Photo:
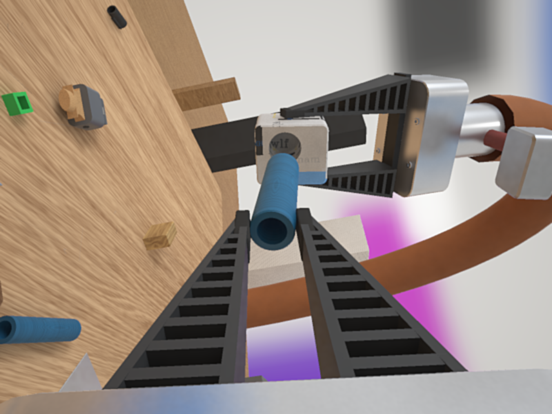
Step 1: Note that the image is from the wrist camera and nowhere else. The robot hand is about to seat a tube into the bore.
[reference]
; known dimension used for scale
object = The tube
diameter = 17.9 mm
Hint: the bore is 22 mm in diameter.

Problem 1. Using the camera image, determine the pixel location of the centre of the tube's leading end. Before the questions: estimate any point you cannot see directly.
[282, 168]

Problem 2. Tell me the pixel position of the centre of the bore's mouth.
[285, 148]

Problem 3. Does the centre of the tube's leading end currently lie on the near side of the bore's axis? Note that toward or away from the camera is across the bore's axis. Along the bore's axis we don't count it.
yes

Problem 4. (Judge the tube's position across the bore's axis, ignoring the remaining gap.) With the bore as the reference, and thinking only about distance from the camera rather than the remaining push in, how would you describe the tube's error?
Closer to the camera than the target

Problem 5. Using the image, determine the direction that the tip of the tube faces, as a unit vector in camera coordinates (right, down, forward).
[0.07, -0.43, 0.90]

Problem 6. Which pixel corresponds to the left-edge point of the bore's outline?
[268, 148]

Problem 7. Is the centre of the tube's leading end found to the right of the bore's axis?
no

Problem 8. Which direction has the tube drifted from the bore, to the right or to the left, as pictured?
It has drifted to the left.

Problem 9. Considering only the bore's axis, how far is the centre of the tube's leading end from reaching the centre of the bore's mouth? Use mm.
52 mm

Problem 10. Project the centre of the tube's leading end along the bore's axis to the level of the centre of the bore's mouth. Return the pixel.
[282, 142]

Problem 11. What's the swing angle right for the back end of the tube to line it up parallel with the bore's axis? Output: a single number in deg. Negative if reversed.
3.4

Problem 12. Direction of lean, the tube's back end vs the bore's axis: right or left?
left

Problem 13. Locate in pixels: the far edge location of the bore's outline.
[285, 163]

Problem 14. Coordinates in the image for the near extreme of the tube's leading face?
[282, 153]
